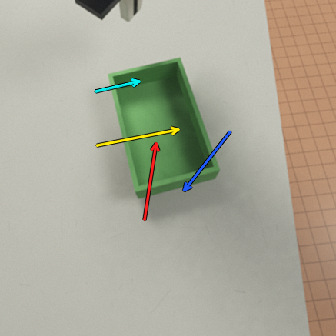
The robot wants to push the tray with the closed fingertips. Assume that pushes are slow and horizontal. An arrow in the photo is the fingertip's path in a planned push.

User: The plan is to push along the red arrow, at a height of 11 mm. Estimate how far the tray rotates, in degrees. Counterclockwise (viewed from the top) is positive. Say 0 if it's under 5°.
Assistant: 0
